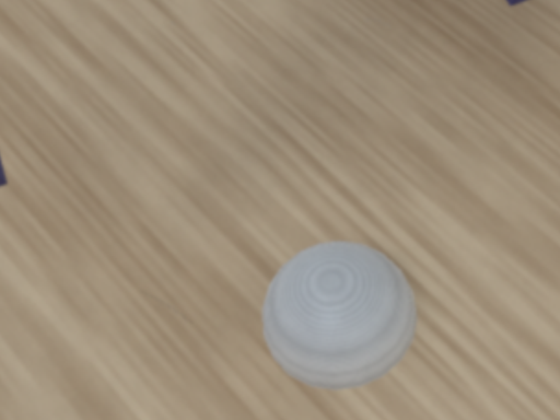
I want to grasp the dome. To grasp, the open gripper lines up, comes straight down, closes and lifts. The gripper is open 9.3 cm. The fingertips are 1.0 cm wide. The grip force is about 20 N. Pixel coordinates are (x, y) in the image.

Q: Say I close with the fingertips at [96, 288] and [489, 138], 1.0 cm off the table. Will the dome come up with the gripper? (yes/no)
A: no
